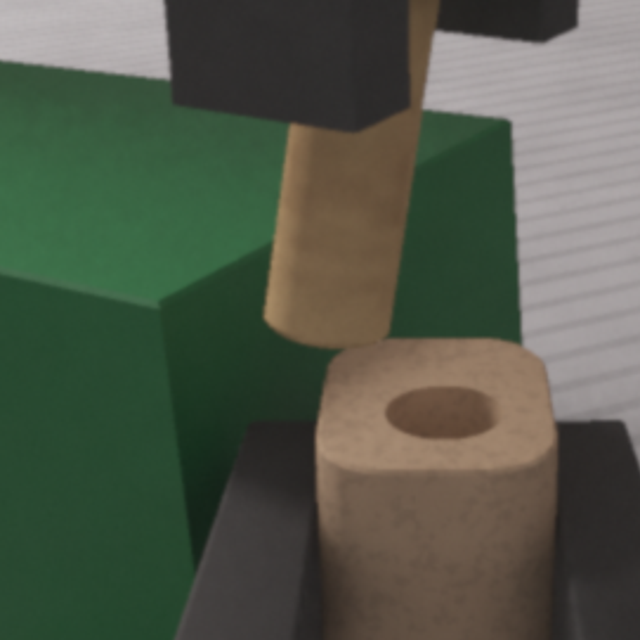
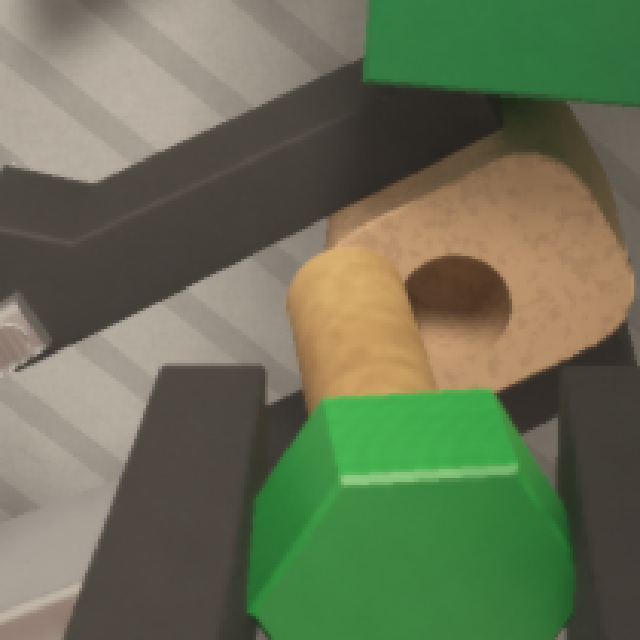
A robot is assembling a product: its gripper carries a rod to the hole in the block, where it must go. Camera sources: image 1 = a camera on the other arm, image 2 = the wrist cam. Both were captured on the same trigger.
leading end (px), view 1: (326, 329)
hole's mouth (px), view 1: (444, 411)
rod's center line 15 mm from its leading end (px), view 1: (347, 181)
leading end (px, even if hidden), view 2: (345, 296)
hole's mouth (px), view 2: (455, 307)
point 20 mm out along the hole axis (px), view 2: (458, 392)
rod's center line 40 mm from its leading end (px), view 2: (406, 530)
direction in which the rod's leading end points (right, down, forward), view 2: [-0.17, -0.40, 0.90]
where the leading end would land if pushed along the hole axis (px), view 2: (349, 247)
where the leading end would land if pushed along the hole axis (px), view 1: (329, 443)
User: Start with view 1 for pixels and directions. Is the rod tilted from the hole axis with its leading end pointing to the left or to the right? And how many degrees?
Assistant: left, 9.0°
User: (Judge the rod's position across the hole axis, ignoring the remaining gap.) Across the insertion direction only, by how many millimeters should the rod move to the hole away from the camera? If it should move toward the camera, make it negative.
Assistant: +6 mm
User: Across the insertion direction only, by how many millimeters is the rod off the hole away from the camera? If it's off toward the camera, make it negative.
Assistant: -6 mm
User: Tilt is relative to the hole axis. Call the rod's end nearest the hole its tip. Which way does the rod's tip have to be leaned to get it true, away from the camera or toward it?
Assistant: Away
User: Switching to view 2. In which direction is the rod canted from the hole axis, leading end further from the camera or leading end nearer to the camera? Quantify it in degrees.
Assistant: nearer, 4.9°
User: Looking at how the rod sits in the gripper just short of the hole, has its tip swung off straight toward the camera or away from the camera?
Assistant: Its tip has swung 4.9° toward the camera.
